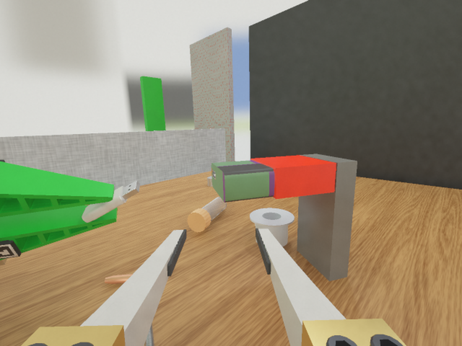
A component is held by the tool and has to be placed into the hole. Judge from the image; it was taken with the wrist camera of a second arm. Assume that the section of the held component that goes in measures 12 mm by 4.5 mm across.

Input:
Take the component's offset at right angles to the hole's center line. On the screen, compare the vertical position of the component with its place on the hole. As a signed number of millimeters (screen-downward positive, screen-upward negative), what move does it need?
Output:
-4 mm
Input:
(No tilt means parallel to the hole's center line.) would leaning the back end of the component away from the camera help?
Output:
no
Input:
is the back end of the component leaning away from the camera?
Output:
yes
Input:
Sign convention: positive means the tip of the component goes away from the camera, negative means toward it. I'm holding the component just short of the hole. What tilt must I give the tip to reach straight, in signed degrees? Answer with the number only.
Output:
16
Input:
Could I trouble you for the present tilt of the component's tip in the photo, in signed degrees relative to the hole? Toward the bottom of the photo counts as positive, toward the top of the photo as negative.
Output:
-24°
